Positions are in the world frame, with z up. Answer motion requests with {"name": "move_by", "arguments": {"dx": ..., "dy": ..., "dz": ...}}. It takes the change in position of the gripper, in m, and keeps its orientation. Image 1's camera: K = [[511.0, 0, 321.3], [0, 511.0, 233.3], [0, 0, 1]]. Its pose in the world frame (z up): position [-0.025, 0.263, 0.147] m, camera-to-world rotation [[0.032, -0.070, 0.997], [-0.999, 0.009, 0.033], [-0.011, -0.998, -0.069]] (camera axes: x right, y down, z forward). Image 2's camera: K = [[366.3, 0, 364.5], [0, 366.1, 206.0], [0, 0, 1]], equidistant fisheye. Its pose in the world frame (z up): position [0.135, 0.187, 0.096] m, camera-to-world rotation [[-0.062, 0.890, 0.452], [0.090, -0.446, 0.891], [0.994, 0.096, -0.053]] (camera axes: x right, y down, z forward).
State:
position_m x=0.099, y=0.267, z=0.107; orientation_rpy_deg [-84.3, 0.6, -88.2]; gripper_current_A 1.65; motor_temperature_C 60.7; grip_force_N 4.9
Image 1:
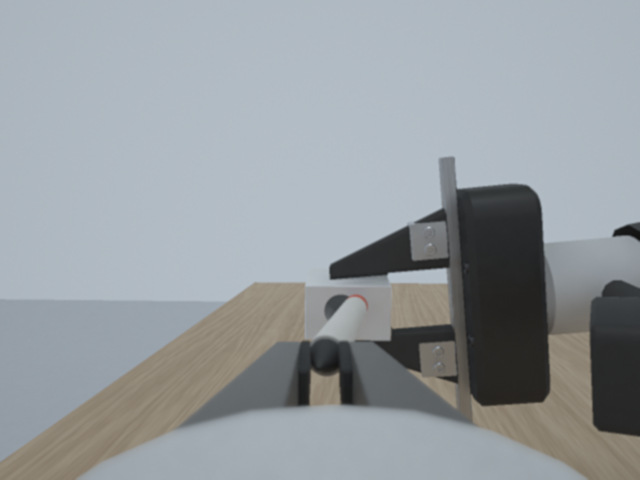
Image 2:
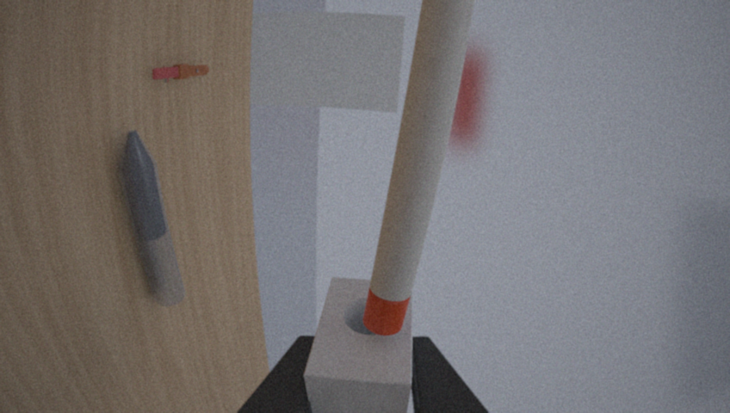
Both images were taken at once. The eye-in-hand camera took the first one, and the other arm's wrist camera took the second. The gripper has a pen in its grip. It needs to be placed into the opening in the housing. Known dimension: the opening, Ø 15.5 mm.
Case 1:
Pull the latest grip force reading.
4.9 N
